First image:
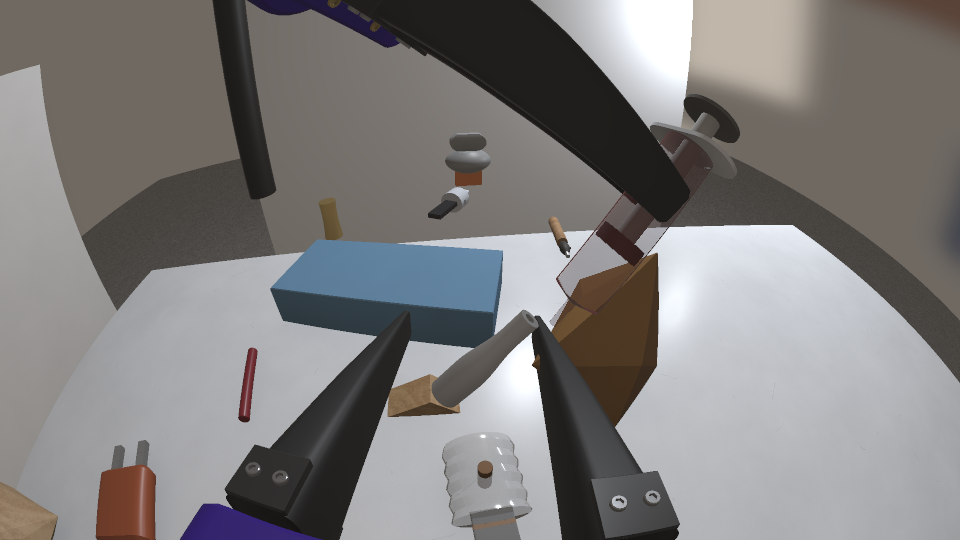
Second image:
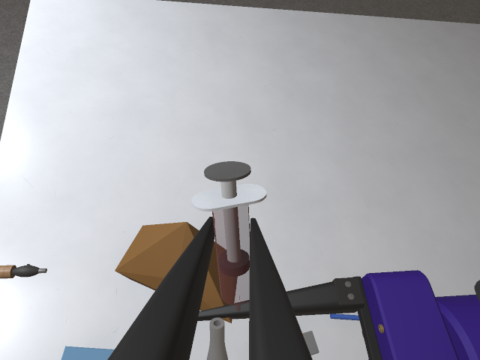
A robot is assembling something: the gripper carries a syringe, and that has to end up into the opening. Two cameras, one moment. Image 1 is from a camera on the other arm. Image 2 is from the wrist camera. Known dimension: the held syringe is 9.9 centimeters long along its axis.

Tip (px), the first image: (552, 324)
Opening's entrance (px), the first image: (530, 318)
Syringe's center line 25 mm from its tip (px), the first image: (595, 273)
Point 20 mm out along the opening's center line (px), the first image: (564, 286)
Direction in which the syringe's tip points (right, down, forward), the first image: [-0.57, 0.76, 0.31]
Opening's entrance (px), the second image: (217, 323)
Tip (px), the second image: (238, 309)
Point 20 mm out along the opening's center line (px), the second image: (217, 298)
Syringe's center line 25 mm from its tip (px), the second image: (235, 279)
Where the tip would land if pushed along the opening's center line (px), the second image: (237, 321)
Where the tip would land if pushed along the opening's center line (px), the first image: (534, 339)

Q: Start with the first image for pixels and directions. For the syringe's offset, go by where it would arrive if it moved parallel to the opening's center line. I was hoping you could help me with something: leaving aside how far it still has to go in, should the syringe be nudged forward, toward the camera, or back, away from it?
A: back

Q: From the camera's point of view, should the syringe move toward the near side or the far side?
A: Toward the far side.

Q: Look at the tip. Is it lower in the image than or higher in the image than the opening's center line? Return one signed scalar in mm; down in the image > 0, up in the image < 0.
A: +7.6

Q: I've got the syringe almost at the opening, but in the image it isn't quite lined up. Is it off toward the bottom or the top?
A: bottom

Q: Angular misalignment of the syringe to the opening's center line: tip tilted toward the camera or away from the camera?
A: Toward

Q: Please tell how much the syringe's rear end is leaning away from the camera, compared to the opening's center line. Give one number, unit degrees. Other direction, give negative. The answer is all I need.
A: +2

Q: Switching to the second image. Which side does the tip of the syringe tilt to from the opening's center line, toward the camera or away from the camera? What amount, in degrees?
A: 5° away

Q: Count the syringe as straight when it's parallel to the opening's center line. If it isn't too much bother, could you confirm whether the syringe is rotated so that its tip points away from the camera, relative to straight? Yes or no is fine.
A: Yes
